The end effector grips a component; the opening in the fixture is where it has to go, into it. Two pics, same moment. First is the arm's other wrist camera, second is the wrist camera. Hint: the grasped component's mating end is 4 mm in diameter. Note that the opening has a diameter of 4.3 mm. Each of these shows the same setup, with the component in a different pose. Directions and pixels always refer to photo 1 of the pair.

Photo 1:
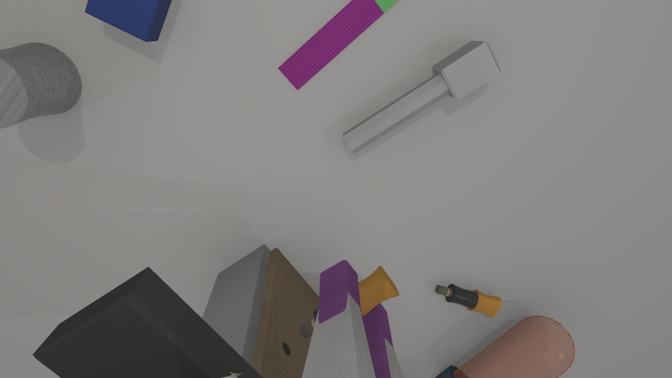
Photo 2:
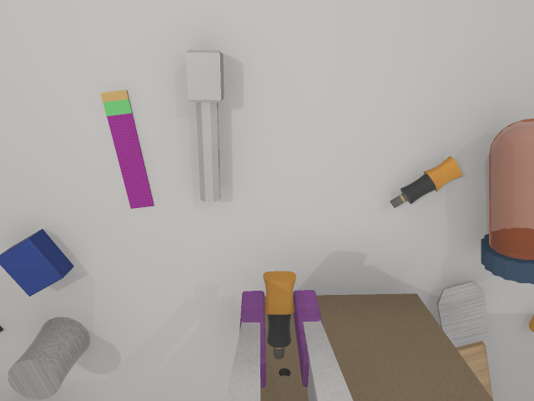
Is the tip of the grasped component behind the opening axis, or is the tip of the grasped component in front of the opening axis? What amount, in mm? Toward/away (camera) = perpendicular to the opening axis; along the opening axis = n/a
In front, 1 mm
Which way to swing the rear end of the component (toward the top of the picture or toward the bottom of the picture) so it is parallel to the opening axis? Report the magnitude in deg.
Down, 0.2°
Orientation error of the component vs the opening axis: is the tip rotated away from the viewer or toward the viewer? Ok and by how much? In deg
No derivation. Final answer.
Toward, 0.5°

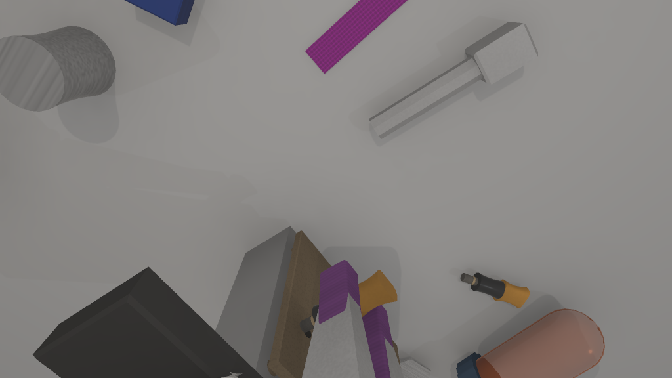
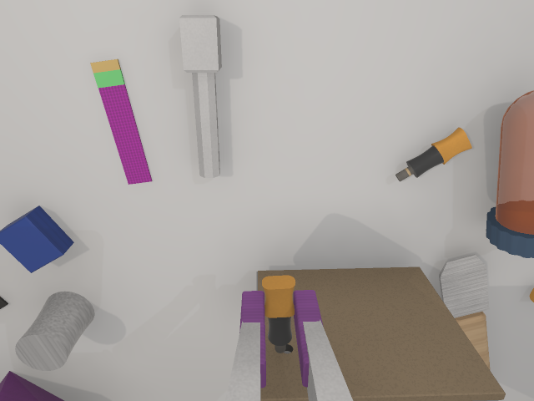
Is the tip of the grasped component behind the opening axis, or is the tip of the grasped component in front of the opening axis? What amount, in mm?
In front, 2 mm
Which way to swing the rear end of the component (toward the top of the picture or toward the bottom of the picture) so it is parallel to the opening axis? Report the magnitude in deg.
Up, 1.5°
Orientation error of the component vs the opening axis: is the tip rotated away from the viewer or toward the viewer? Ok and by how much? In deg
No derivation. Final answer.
Away, 4.4°

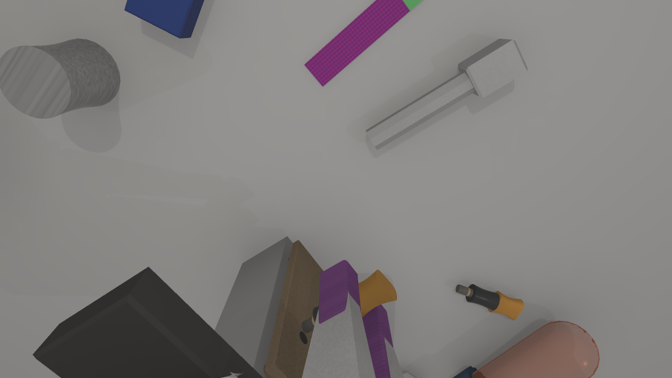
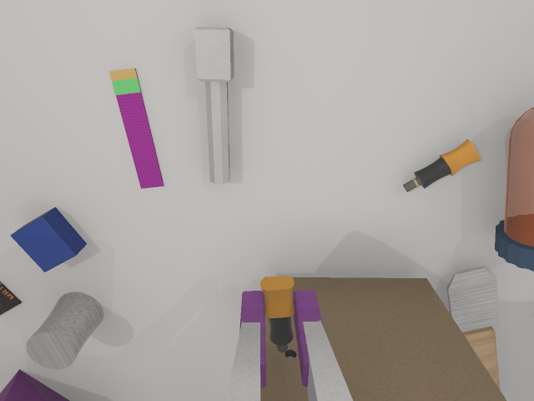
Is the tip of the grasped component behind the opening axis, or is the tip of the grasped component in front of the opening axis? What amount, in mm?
In front, 2 mm
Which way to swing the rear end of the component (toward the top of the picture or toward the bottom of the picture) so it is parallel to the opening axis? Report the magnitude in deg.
Up, 0.9°
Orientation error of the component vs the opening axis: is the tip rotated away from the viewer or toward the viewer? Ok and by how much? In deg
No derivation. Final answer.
Away, 8.4°

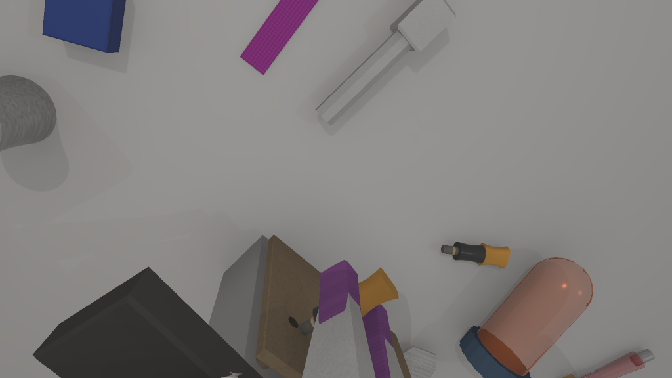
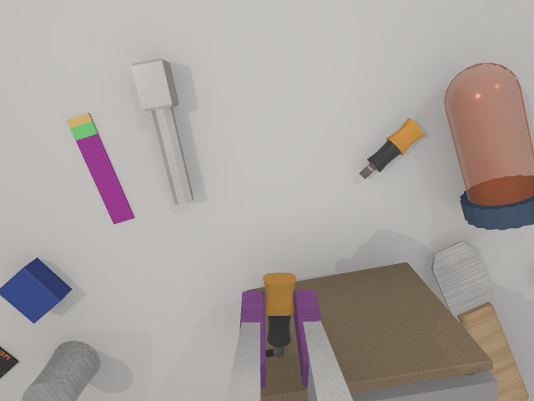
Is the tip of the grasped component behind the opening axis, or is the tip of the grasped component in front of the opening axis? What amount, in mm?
0 mm
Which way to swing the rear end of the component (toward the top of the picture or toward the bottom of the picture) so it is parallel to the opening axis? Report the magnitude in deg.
Up, 12.6°
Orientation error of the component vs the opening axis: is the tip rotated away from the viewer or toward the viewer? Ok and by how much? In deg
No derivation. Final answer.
Away, 1.2°

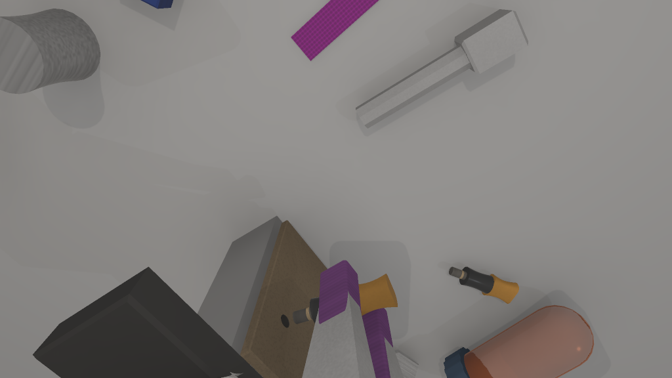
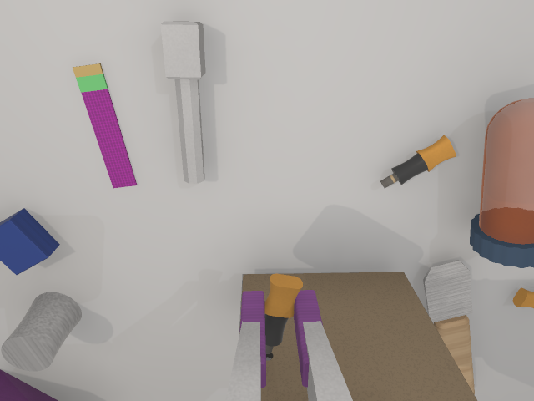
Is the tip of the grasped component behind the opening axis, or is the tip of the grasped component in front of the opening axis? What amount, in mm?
In front, 1 mm
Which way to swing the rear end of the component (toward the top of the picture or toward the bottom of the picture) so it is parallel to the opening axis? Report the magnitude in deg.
Up, 9.9°
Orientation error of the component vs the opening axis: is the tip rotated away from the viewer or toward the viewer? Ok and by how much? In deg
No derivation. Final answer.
Toward, 6.4°
